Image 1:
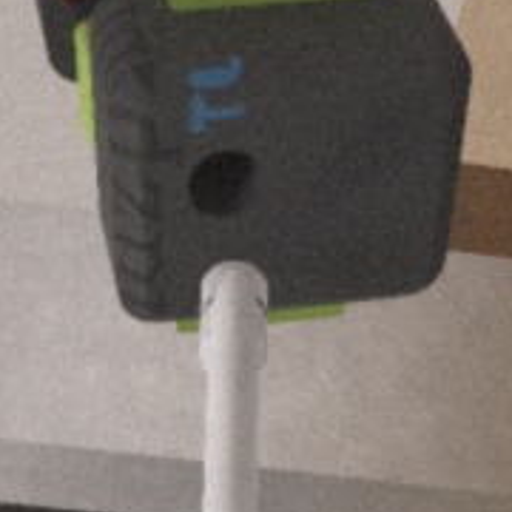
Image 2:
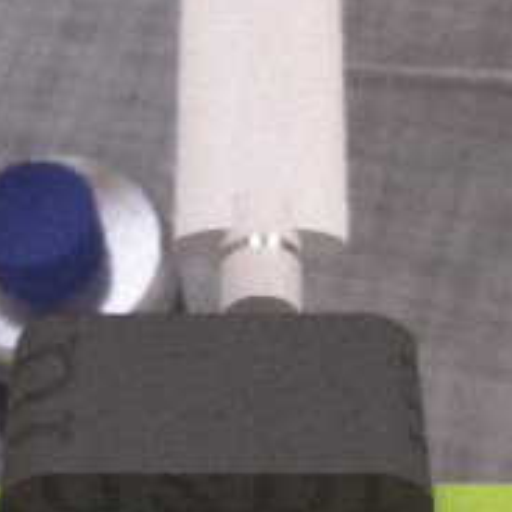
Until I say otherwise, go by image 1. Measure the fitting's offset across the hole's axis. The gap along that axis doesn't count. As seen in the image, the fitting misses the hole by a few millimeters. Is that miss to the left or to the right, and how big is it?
To the left, 2 mm

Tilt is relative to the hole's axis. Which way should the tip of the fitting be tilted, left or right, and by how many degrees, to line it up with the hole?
Left, 11 degrees

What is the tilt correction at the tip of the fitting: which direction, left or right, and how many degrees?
Left, 11°

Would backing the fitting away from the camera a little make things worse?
Yes

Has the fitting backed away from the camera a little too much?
Yes

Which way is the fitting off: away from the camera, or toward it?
away
